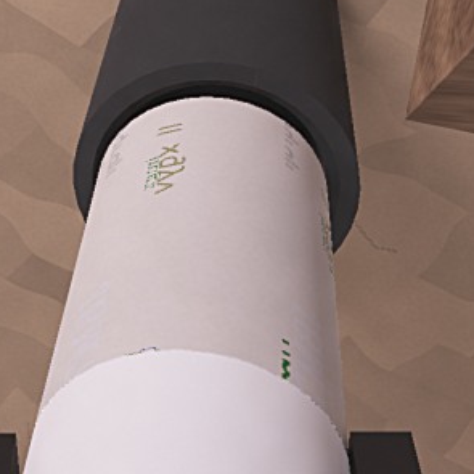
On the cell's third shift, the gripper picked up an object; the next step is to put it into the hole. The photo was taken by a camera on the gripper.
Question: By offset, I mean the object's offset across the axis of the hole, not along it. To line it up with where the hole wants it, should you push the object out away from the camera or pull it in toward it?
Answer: Push out
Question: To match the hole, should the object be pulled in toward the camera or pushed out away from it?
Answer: Pushed out
